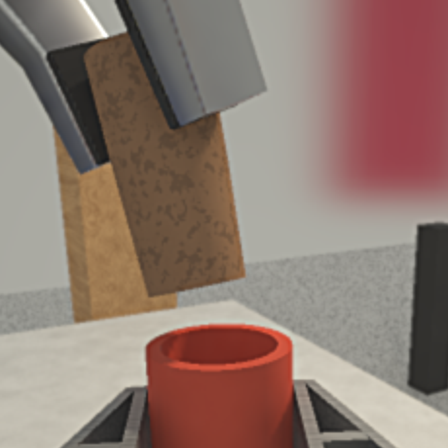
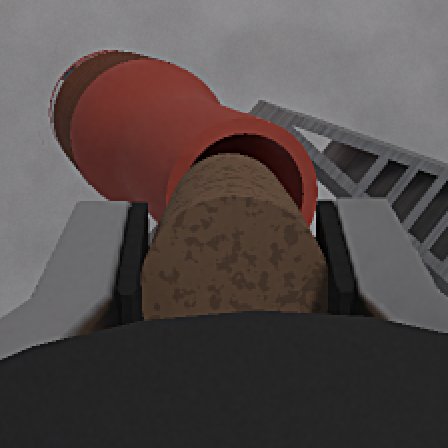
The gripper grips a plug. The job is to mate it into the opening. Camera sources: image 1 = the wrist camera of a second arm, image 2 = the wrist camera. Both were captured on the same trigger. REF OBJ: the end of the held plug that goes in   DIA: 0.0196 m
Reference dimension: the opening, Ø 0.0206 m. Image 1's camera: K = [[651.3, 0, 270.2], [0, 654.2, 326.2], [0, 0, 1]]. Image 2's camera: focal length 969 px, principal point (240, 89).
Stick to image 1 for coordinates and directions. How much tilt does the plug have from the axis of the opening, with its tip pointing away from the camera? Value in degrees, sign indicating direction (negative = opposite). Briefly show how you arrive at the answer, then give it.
If it were straight, the plug would be seen about 77° from end-on
It's seen about 89° from end-on
Its tail end leans 89 - 77 = 12° away from the camera, so its tip points towards the camera
So: -12
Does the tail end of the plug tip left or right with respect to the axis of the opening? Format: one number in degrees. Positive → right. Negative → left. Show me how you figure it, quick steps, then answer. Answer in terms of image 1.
Tip at (197, 287)
30 mm back along its center line: (160, 113)
If it were straight, that would be at (189, 105)
The difference has a component of 30.8 px left
At about 6.06 px/mm, that's 30.8 / 6.06 = 5.1 mm
Its tail end leans asin(5.1 / 30) = 10° that way, so its tip points right
So: -10
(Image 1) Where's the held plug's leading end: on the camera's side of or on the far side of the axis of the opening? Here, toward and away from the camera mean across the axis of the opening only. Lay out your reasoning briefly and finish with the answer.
Image 1: tip at (197, 287), opening at (219, 344)
Image 2: tip at (229, 210), opening at (243, 196)
Let g be the gap along the axis, d the offset away from image 1's camera, and s the offset to the right in image 1
s ≈ -3.4 mm
In image 1 it looks 10.2 mm out along the axis: 0.95 g + 0.31 d = 10.2
In image 2 it looks -0.7 mm out along the axis: 0.35 g - 0.93 d + 0.09 s = -0.7
Solving: g = 9.4 mm, d = 4.0 mm
So: far side
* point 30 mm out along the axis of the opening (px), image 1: (212, 166)
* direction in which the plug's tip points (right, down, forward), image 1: [0.20, 0.97, 0.10]
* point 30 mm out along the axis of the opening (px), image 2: (310, 239)
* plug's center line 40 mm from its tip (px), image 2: (234, 288)
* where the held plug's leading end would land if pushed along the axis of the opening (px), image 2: (212, 198)
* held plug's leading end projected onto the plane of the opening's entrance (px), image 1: (200, 338)
